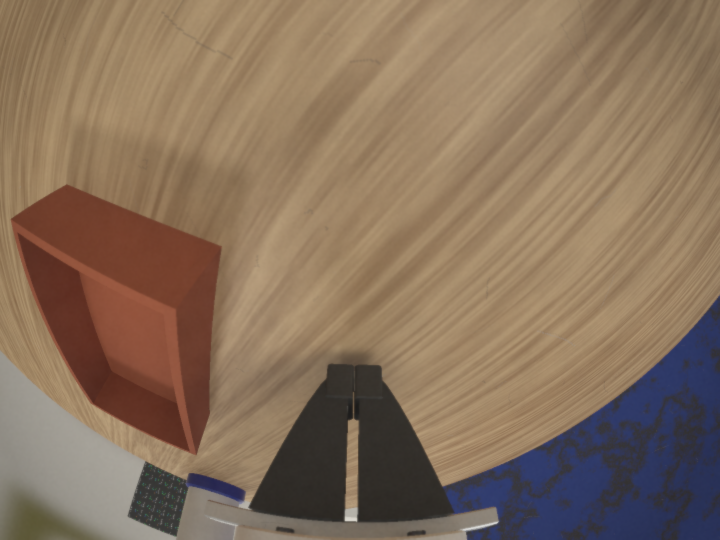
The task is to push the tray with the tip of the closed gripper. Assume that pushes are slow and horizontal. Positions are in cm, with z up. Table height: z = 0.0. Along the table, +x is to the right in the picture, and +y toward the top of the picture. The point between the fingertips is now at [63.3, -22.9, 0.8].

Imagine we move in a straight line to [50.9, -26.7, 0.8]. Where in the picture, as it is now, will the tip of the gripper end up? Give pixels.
[151, 392]

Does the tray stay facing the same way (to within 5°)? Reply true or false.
false

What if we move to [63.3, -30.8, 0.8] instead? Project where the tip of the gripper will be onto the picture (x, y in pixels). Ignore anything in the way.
[356, 447]

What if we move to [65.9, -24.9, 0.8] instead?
[410, 401]
